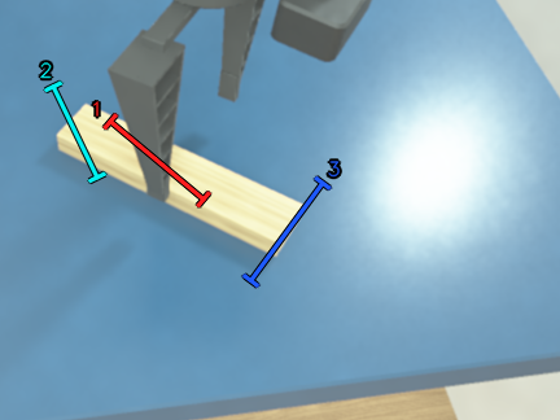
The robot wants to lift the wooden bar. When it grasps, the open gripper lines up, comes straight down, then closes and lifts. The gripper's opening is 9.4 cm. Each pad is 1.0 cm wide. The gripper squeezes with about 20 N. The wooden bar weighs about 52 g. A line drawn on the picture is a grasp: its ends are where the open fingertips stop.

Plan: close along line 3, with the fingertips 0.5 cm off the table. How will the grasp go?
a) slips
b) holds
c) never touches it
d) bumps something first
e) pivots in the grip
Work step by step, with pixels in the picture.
Open fingertips: (250, 280) and (322, 183)
Way in: clear.
The fingers overlap it by 1.0 cm from their tips.
Width at the pads: 3.4 cm
Once gripped, the pads press on it head-on.
Weight: about 52 g
Center of mass: (175, 176), 8.3 cm horizontally from the middle of where it's gripped
The pads can hold that.
Answer: b
